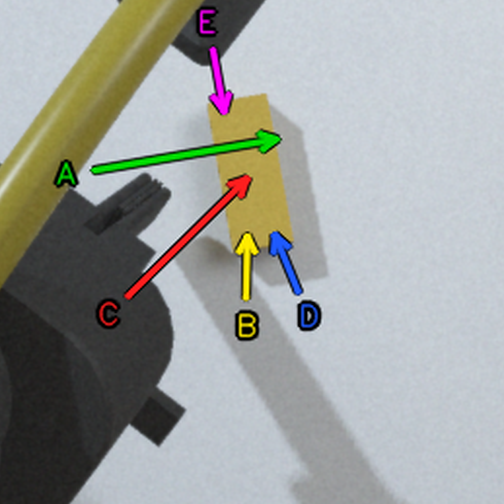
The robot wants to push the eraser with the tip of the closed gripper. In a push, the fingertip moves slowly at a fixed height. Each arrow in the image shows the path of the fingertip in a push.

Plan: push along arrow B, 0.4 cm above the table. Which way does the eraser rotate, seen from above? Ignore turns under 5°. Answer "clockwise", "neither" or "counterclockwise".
neither
